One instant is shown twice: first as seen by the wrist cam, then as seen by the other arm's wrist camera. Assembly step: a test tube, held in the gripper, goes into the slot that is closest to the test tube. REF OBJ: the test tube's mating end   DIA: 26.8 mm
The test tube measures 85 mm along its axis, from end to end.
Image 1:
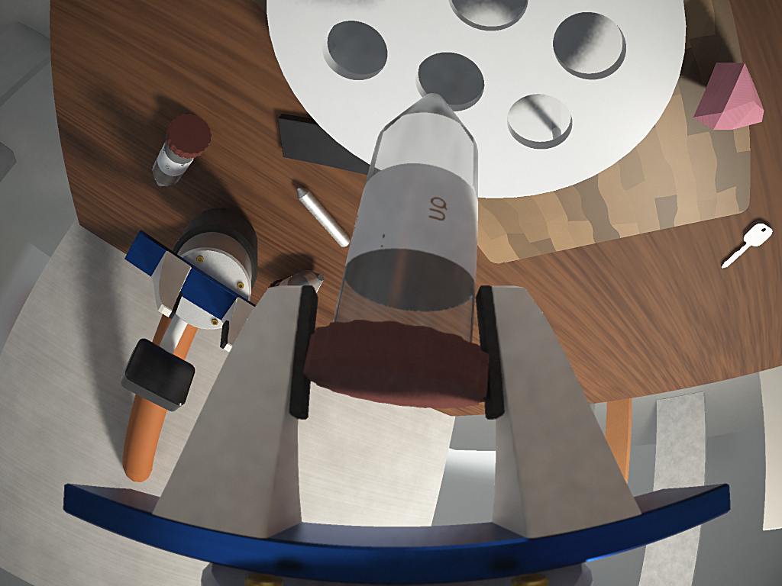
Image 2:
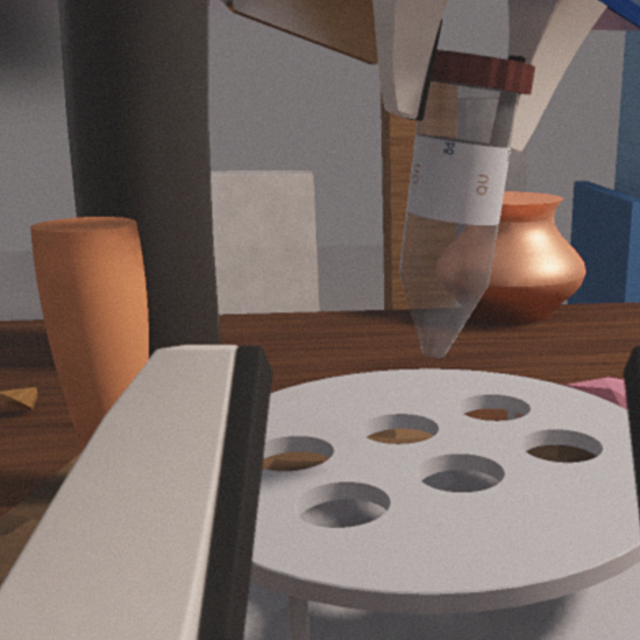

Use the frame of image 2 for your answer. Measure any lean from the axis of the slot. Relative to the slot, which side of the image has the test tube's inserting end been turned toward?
Left

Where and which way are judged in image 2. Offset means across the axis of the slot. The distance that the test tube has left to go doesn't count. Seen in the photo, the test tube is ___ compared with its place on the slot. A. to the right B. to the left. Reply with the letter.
B

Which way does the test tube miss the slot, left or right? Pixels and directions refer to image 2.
left

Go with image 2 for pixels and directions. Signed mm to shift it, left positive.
-8.6 mm

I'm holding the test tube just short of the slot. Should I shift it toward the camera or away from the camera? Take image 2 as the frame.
I should shift it toward the camera.
